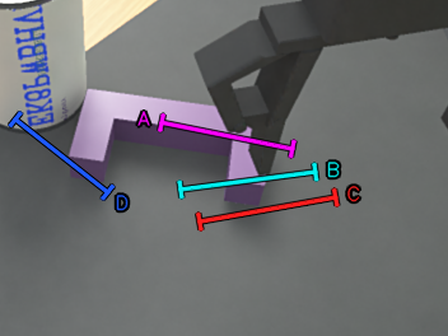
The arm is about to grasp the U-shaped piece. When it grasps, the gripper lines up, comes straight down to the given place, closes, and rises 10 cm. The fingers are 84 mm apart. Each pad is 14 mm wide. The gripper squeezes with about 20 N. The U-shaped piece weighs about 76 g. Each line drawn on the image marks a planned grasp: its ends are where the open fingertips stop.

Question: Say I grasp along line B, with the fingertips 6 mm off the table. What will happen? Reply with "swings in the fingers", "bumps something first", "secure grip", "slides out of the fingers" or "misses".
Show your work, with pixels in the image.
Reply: Open fingertips: (180, 189) and (315, 171)
Way in: clear.
The fingers overlap it by 16 mm from their tips.
Width at the pads: 26 mm
Once gripped, the pads press on it head-on.
Weight: about 76 g
Center of mass: (171, 137), 53 mm horizontally from the middle of where it's gripped
The pads can hold that.
Answer: secure grip
